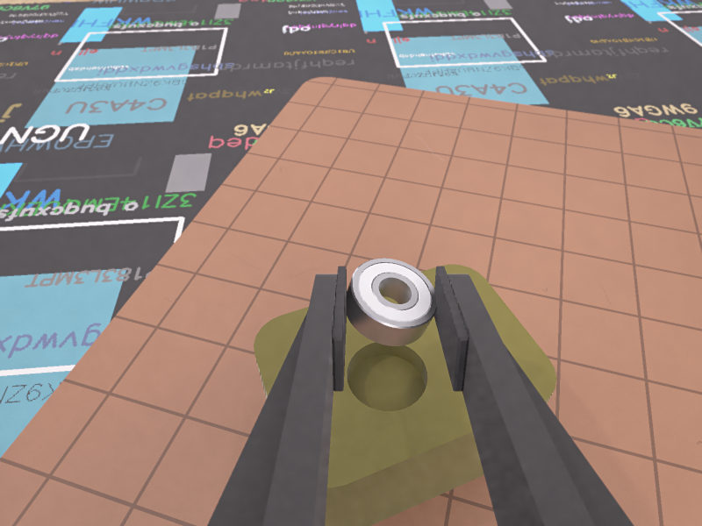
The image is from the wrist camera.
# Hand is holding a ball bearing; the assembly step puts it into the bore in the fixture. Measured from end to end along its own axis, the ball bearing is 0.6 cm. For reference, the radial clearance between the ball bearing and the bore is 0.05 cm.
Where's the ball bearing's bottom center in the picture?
[386, 309]

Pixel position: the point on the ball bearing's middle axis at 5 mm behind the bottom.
[393, 294]

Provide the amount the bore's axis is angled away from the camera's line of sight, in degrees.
32.0°

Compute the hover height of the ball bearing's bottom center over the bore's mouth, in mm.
22.5 mm

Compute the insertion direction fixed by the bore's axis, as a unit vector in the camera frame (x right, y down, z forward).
[0.00, 0.70, 0.72]

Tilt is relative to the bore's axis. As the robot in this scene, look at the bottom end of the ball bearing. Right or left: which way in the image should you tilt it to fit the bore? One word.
right

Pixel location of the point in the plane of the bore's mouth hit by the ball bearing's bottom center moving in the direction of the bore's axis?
[382, 367]

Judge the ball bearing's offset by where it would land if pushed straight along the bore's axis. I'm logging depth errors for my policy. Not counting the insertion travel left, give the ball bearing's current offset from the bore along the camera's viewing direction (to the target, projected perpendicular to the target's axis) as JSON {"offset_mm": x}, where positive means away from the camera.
{"offset_mm": 1.8}

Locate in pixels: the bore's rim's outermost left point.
[347, 370]

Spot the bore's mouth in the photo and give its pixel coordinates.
[387, 374]
